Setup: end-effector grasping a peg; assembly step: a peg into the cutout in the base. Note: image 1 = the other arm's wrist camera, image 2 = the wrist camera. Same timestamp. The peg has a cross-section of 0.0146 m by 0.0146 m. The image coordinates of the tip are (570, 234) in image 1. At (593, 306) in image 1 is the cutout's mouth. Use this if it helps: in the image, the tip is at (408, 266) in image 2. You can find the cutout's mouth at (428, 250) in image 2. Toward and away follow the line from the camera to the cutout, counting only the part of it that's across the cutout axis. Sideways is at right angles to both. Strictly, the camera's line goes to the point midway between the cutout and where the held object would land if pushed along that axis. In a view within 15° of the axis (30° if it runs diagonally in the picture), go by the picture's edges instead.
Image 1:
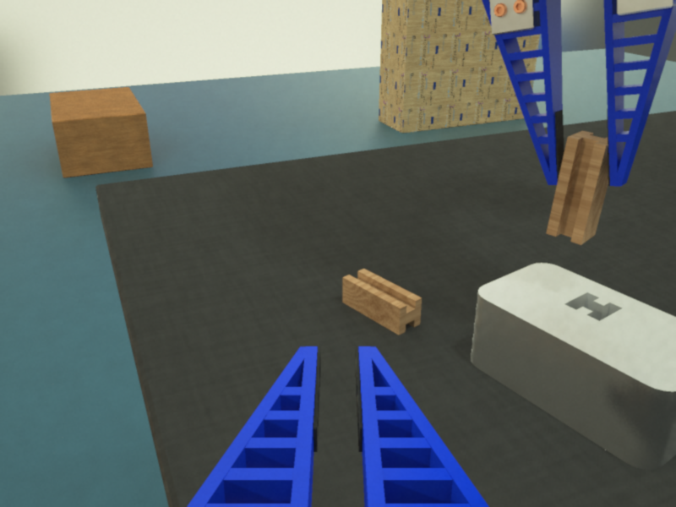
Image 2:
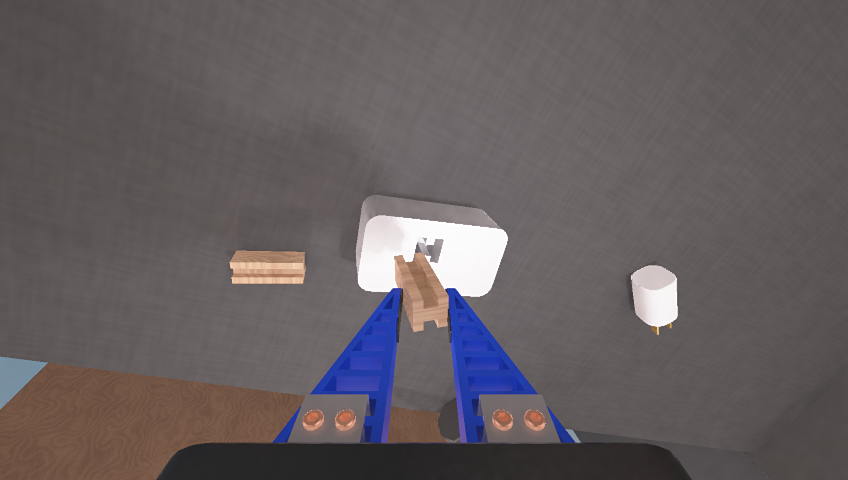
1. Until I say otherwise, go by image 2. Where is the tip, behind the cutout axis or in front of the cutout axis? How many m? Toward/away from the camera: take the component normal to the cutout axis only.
0.011 m in front
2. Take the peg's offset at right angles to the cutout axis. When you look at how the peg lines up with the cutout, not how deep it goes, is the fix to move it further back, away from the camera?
Yes
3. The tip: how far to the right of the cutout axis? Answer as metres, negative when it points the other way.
-0.013
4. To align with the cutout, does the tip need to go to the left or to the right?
right
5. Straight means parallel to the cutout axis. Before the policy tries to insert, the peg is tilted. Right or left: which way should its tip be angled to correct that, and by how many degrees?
Right, 3 degrees
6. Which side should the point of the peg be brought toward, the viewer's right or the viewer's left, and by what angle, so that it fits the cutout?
The viewer's right, 3°
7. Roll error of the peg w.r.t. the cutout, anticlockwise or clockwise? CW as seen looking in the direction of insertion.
anticlockwise
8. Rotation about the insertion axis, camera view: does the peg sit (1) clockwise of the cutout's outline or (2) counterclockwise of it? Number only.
2
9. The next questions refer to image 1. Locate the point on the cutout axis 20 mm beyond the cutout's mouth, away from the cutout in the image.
(602, 261)
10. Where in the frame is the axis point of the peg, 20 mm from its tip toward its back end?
(581, 187)
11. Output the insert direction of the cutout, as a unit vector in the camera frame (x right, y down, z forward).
[0.00, 0.90, 0.44]
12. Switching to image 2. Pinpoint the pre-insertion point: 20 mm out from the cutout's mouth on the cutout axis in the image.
(436, 267)
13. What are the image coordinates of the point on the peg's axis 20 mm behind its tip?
(418, 287)
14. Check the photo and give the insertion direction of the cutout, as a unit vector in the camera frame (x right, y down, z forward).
[-0.22, -0.44, 0.87]
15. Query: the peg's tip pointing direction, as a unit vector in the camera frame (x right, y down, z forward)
[-0.26, -0.40, 0.88]
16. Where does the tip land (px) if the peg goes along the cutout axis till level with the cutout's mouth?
(401, 244)
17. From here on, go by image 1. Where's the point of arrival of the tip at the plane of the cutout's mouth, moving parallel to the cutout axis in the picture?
(561, 288)
